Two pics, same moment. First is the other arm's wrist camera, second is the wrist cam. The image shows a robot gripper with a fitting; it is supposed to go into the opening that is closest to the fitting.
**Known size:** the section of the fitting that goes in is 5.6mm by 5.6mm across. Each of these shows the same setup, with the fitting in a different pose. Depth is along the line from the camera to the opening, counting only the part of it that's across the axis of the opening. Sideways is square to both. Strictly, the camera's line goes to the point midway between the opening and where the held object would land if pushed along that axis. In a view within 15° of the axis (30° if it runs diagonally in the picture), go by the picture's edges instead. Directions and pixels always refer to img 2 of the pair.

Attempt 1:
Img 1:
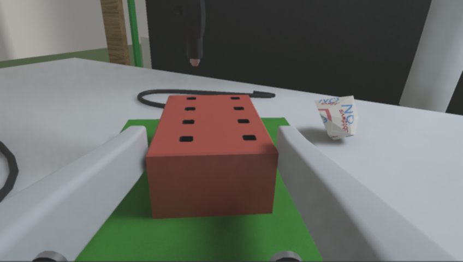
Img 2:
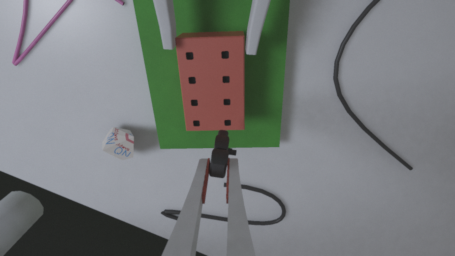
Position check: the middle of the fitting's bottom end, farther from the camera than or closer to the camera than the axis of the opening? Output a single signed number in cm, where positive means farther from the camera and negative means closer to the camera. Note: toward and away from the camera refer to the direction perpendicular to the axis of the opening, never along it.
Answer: -0.07
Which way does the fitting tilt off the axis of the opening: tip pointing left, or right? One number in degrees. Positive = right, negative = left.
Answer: +1.4
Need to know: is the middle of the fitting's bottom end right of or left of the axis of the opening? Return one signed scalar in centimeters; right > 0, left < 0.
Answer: -0.35
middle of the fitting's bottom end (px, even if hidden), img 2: [223, 133]
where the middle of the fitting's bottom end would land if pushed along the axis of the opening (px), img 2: [224, 121]

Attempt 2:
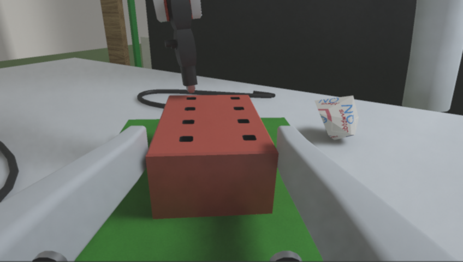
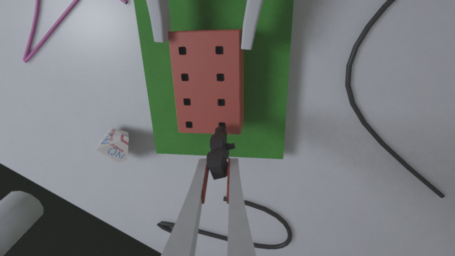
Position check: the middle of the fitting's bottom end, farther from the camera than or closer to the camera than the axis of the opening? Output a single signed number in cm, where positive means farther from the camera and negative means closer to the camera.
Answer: +0.16
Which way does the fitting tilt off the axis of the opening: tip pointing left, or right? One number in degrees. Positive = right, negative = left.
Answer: -8.1
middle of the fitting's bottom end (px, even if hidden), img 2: [221, 128]
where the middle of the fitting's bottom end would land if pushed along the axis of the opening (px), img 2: [222, 127]

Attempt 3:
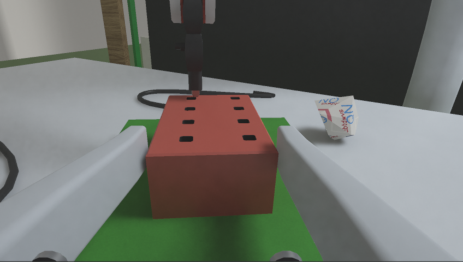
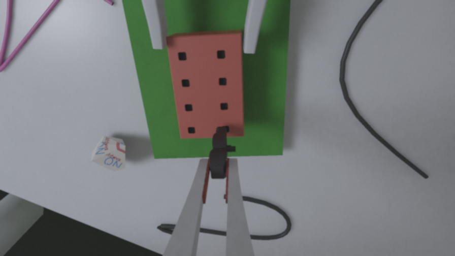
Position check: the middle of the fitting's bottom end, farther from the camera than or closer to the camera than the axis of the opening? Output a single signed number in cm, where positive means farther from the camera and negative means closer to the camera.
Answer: -0.06
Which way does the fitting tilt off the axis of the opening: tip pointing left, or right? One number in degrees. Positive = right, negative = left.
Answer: -0.4
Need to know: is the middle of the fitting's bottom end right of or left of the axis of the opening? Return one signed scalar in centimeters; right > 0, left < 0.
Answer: -0.34
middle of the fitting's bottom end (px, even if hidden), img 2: [221, 128]
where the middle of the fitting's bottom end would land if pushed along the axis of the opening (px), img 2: [221, 128]
